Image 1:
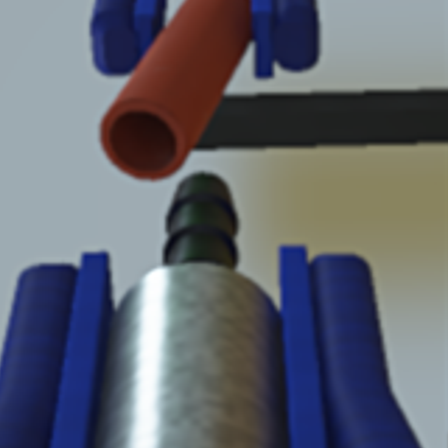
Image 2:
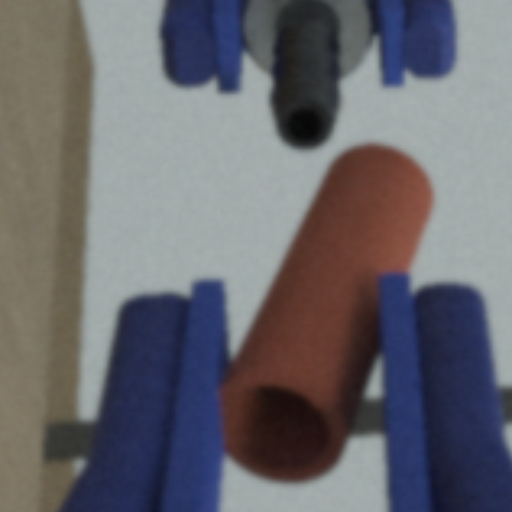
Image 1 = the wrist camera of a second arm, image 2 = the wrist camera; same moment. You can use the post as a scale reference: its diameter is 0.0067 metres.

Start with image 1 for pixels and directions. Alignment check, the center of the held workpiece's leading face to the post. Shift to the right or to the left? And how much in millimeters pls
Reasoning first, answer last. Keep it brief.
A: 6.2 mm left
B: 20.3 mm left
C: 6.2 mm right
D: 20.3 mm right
Leading end at (142,141), post at (203,195)
Gap along the axis ≈ 11.7 mm
Pushed straight on, it lands at (135,201)
Its miss has a component of 67.1 px to the left
Scale that way ≈ 10.78 px/mm
Offset = 67.1 / 10.78 = 6.2 mm
=> C
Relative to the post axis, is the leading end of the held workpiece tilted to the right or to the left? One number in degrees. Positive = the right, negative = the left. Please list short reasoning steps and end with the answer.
Leading end at (142,141)
30 mm back along its center line: (216,23)
If it were straight, that would be at (157,21)
The difference has a component of 59.0 px to the right
At about 8.46 px/mm, that's 59.0 / 8.46 = 7.0 mm
Its tail end leans asin(7.0 / 30) = 13° that way, so its leading end points to the left
=> -13
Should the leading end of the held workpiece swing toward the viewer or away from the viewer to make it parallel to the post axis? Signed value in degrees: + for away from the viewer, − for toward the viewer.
-2
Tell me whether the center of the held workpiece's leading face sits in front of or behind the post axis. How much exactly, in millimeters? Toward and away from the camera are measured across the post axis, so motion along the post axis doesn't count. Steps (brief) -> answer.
Image 1: leading end at (142,141), post at (203,195)
Image 2: leading end at (379,191), post at (304,125)
Let g be the gap along the axis, d the offset away from image 1's camera, and s the offset to the right in image 1
s ≈ -6.2 mm
In image 1 it looks 5.2 mm out along the axis: 0.51 g - 0.86 d - 0.04 s = 5.2
In image 2 it looks 5.3 mm out along the axis: 0.46 g + 0.87 d + 0.18 s = 5.3
Solving: g = 11.7 mm, d = 1.2 mm
=> 1.2 mm behind
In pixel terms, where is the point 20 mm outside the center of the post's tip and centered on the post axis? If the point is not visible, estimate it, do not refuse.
(207,99)
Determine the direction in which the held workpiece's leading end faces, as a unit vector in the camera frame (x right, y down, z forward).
[-0.22, 0.51, -0.83]
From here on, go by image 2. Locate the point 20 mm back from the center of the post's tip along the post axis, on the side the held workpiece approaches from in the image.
(301,242)
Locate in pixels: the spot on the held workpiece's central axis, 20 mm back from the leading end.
(321,326)
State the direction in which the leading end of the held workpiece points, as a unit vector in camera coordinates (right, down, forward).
[0.18, -0.50, 0.85]
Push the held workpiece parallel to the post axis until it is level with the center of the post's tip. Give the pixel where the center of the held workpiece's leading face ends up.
(375,126)
